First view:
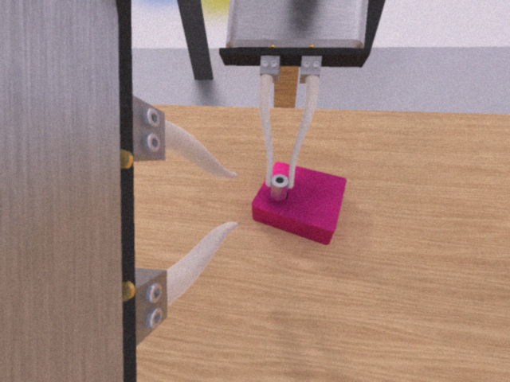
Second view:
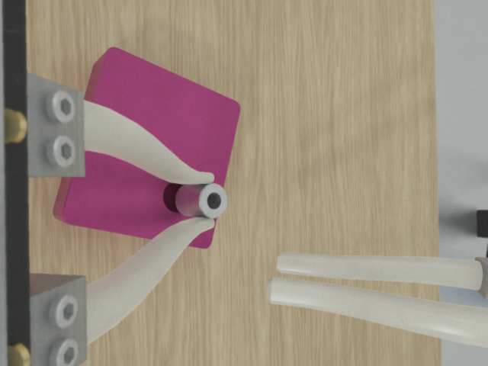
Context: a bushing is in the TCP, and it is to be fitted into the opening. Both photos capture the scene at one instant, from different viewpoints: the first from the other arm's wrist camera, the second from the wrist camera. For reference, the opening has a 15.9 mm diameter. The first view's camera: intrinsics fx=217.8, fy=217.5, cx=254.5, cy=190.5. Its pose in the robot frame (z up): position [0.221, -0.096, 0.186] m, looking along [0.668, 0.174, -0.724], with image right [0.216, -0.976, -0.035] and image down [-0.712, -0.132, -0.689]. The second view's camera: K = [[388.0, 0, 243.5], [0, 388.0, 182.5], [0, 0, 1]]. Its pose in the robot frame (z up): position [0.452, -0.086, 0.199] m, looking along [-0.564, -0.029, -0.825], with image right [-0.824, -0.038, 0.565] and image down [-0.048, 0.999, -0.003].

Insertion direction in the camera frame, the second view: [-0.56, 0.00, 0.83]
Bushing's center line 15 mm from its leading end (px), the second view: [206, 200]
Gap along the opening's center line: 3.9 mm
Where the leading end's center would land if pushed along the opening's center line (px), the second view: [185, 199]
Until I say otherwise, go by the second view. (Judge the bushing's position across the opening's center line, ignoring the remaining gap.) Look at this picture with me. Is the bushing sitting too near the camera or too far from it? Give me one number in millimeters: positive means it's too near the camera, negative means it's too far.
-4.2 mm
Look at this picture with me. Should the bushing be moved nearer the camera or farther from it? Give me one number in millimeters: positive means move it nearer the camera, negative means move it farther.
+4.2 mm
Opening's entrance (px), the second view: [178, 196]
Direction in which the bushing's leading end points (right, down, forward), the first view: [0.04, 0.62, 0.78]
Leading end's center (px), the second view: [189, 200]
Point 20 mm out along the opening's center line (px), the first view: [281, 179]
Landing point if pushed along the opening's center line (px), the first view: [278, 197]
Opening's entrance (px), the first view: [280, 194]
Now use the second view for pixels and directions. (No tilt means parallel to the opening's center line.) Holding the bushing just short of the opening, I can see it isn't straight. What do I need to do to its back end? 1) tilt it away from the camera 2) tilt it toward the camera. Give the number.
2
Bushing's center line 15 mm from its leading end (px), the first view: [279, 184]
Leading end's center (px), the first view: [278, 194]
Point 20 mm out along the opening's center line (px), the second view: [197, 197]
